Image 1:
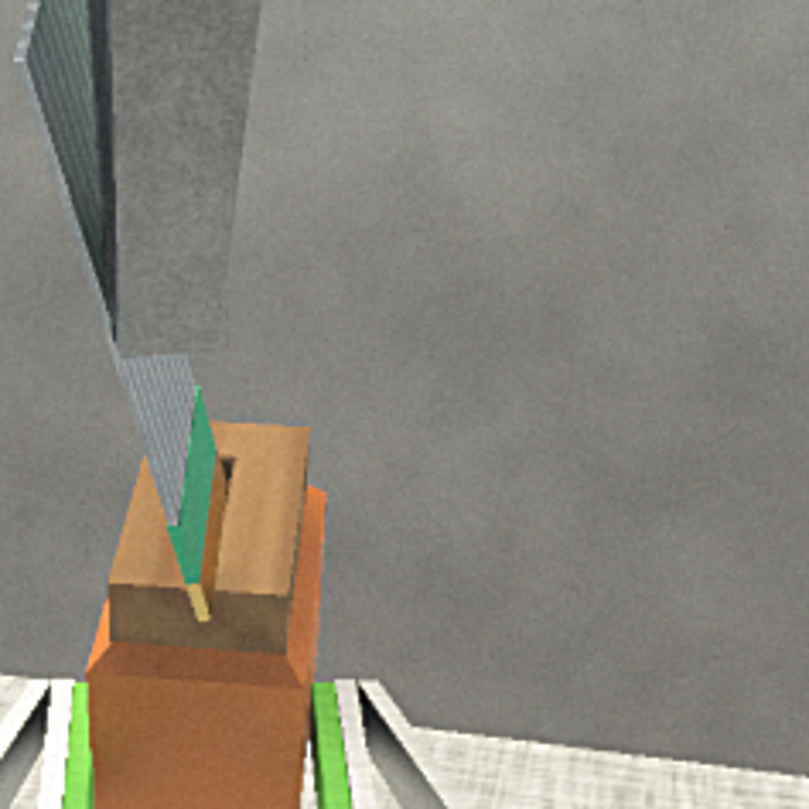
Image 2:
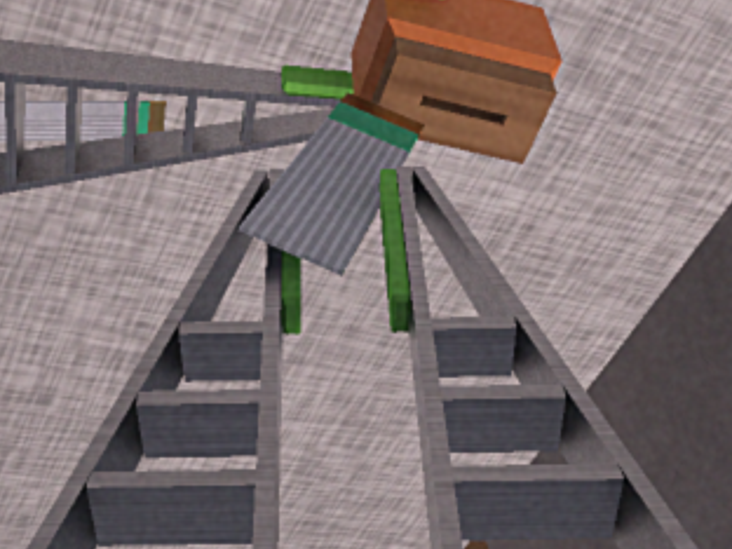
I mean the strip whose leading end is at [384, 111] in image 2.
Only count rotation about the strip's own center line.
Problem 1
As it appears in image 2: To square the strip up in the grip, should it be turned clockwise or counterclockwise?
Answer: Counterclockwise

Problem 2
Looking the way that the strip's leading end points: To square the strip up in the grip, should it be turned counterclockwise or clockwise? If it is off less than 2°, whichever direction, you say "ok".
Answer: Counterclockwise

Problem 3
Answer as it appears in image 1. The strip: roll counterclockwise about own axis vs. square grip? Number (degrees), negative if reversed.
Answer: -20

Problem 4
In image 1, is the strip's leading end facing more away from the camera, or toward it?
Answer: Away

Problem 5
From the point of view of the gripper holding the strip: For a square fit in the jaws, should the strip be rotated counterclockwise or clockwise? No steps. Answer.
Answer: Counterclockwise
